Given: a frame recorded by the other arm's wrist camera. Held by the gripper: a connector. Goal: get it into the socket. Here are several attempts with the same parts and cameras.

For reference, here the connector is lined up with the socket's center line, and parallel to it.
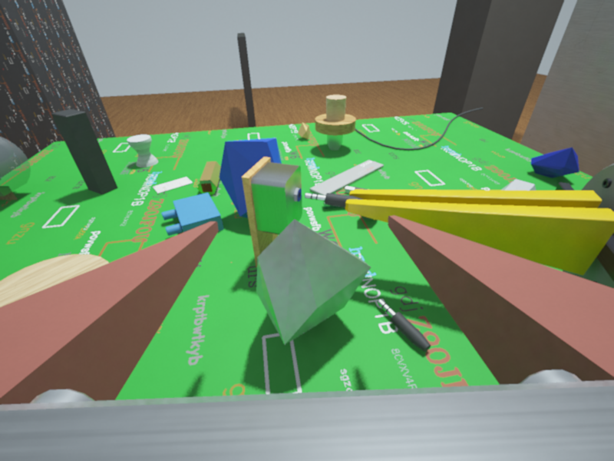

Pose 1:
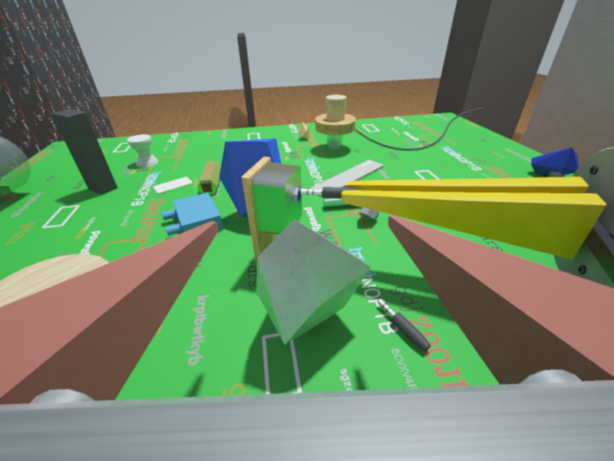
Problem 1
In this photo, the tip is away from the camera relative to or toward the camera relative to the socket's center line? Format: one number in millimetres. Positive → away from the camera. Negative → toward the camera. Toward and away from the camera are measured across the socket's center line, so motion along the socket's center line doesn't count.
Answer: 0
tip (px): (300, 191)

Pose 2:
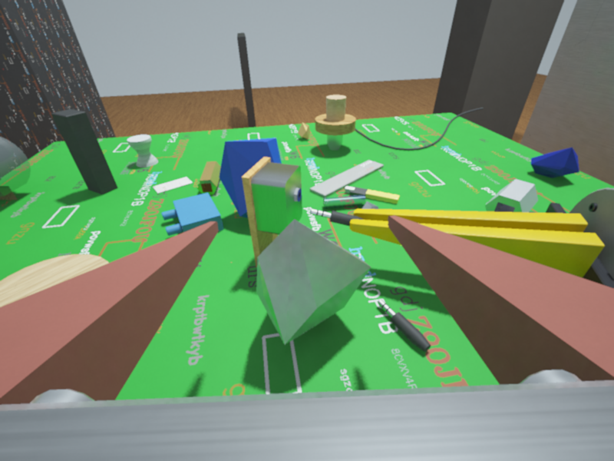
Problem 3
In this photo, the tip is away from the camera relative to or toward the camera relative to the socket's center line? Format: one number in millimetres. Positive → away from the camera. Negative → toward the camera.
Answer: 3
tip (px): (310, 211)

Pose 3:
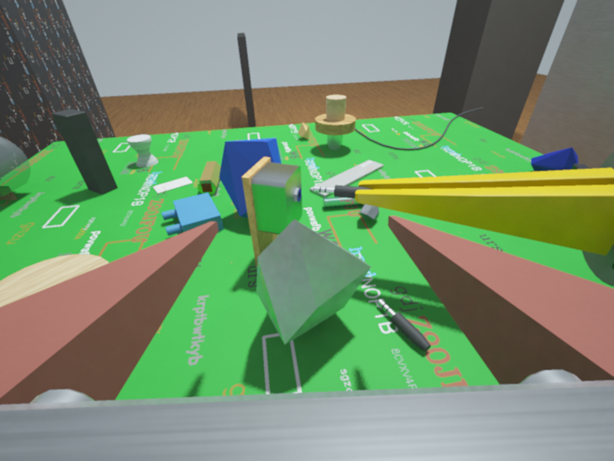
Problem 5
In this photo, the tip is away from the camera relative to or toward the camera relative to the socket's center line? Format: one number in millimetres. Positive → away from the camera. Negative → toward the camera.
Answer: 1
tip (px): (313, 189)

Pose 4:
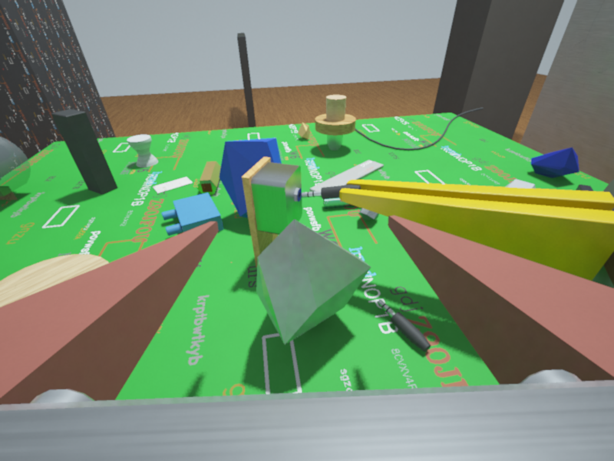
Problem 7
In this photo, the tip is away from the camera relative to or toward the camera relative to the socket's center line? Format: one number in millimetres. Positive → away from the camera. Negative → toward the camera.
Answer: 0
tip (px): (302, 195)

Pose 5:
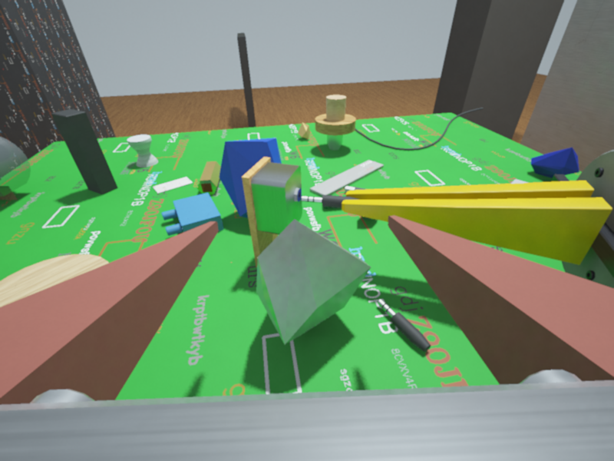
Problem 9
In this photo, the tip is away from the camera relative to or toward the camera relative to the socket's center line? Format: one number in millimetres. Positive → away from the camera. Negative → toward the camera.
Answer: 1
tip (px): (301, 198)

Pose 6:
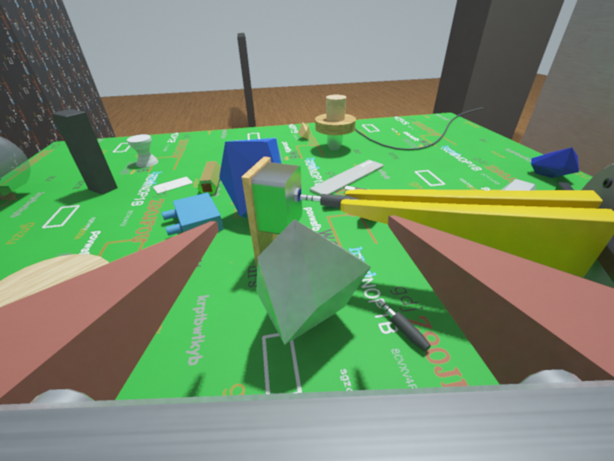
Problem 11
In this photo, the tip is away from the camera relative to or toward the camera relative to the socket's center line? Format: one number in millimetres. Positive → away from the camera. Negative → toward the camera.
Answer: -3
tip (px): (300, 197)

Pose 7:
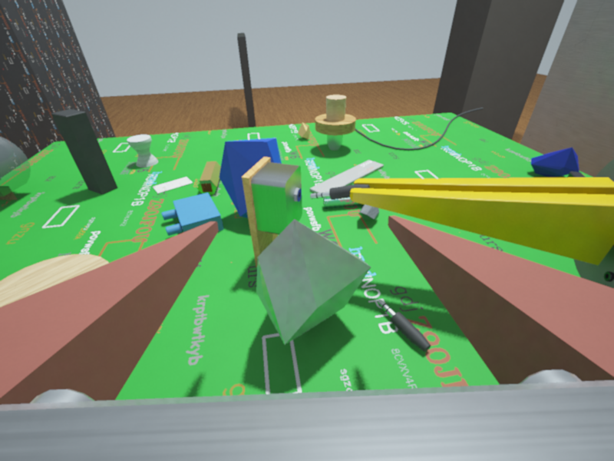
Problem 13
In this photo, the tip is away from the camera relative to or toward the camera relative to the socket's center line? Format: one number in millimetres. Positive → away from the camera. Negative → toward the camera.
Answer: 0
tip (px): (310, 196)
